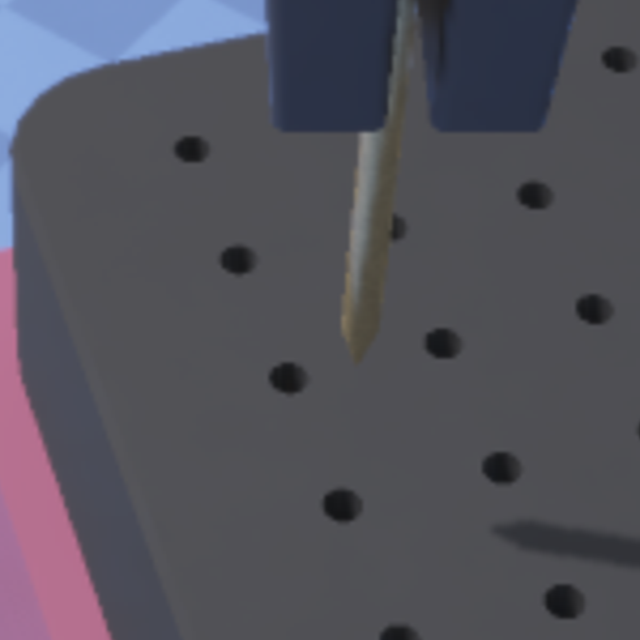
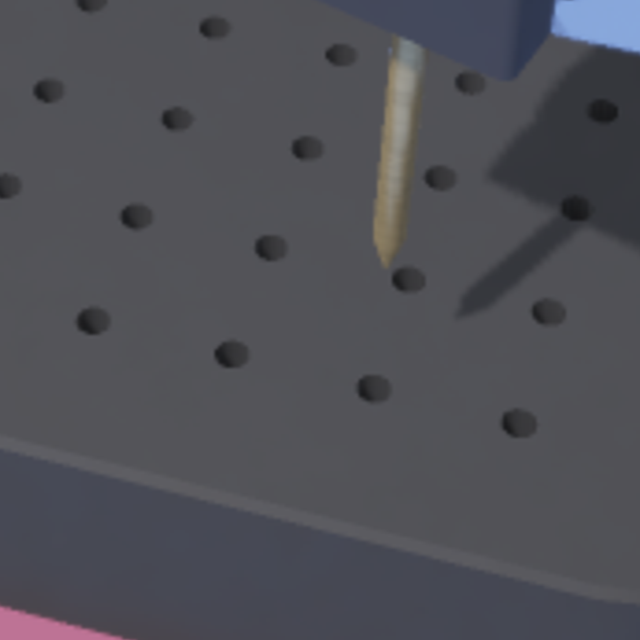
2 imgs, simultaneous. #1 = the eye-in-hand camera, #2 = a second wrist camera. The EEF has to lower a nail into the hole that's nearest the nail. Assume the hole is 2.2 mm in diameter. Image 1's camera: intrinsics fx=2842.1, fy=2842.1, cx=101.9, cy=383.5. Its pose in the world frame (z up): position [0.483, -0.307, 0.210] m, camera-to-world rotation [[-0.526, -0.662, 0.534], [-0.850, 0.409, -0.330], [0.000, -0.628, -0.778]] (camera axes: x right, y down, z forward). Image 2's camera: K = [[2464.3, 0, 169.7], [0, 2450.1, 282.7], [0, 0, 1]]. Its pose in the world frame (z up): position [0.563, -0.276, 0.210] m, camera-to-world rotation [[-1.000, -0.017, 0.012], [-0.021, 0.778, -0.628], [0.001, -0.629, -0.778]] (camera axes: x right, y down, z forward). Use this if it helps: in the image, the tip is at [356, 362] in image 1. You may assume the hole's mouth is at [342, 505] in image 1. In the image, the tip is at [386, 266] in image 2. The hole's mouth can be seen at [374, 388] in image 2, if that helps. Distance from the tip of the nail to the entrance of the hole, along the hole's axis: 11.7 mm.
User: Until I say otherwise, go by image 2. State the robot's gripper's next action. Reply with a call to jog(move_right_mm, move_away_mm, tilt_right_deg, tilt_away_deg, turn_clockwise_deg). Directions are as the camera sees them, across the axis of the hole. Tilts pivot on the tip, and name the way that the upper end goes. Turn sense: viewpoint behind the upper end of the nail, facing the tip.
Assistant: jog(0.1, 0.0, 0, 0, 0)
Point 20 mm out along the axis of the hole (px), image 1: [370, 251]
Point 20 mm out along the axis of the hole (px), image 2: [398, 169]
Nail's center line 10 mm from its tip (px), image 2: [398, 148]
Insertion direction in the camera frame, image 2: [0.00, 0.63, 0.78]
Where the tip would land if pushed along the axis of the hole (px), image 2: [372, 389]
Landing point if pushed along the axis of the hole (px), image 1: [341, 504]
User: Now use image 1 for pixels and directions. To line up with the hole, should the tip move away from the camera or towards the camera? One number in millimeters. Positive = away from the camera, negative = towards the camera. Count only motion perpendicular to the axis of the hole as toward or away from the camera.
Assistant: 0
